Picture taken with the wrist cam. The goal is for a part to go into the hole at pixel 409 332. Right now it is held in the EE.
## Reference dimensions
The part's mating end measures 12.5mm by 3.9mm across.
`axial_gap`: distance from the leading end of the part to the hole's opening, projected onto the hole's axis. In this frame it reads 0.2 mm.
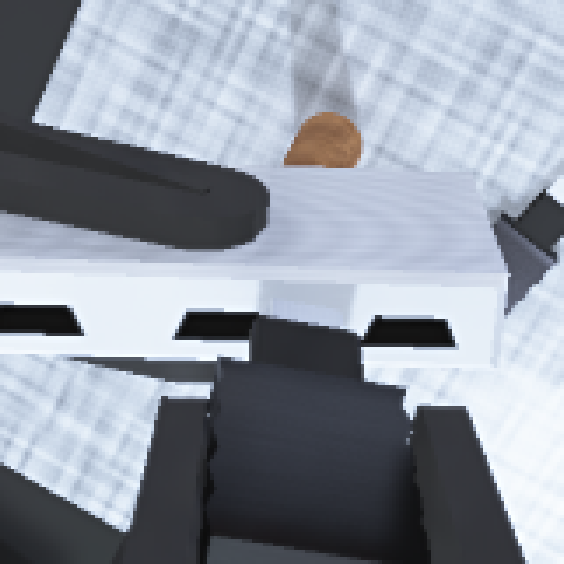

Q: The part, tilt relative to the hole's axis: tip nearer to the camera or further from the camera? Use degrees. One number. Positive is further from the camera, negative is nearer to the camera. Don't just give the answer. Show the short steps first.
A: If it were straight, the part would be seen about 26° from end-on
It's seen about 26° from end-on
Its back end leans 26 - 26 = 0°
Final answer: 0
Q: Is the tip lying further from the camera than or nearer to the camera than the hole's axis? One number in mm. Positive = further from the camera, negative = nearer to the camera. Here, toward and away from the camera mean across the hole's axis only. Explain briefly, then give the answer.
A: Tip at (303, 316), hole at (409, 332)
Gap along the axis ≈ 0.2 mm
Pushed straight in, it lands at (303, 316)
Its miss has a component of 27.7 px nearer to the camera
Scale that way ≈ 6.79 px/mm
Offset = 27.7 / 6.79 = 4.1 mm
Final answer: -4.1
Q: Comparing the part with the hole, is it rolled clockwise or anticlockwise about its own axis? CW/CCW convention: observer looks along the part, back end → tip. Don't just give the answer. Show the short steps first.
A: Across its tip, its midline runs from (261, 309) to (346, 323)
Matched to the hole, that would run from (260, 315) to (347, 318)
So it's rolled about 9° clockwise
Final answer: Clockwise
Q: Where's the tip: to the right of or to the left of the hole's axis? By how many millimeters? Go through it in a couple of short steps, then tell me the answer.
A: Tip at (303, 316), hole at (409, 332)
Gap along the axis ≈ 0.2 mm
Pushed straight in, it lands at (303, 316)
Its miss has a component of 102.9 px to the left
Scale that way ≈ 7.61 px/mm
Offset = 102.9 / 7.61 = 13.5 mm
Final answer: Left, 13.5 mm
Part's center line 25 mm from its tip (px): (307, 413)
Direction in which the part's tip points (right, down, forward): [0.01, -0.40, 0.92]
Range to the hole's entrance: 18.4 cm
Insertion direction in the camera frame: [0.01, -0.40, 0.92]
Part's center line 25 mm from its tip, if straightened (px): (307, 413)
